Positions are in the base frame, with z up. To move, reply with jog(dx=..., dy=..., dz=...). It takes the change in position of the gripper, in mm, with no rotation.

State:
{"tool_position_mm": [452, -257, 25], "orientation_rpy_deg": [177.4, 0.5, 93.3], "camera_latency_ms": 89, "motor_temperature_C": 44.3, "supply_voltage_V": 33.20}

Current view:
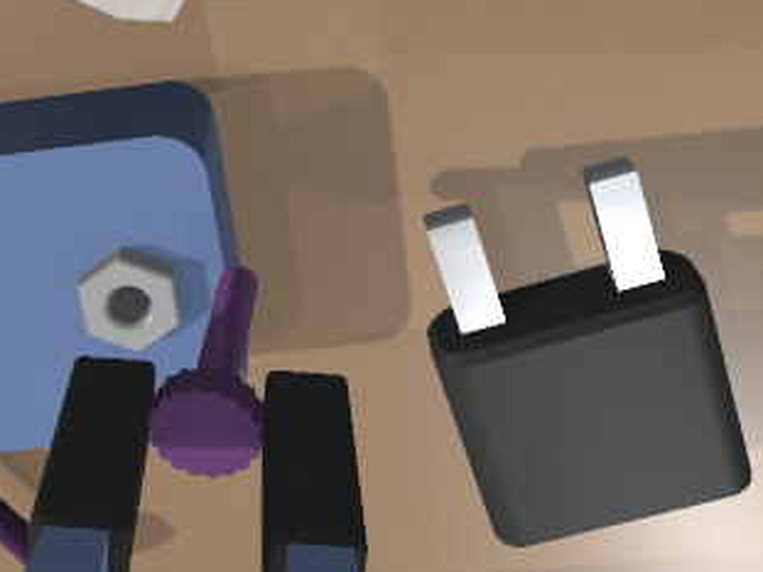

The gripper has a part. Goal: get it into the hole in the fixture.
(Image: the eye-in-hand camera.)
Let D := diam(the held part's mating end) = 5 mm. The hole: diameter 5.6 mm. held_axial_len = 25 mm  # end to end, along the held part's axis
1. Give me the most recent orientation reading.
[177.4, 0.5, 93.3]
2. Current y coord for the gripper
-257 mm
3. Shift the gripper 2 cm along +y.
jog(dx=0, dy=20, dz=0)
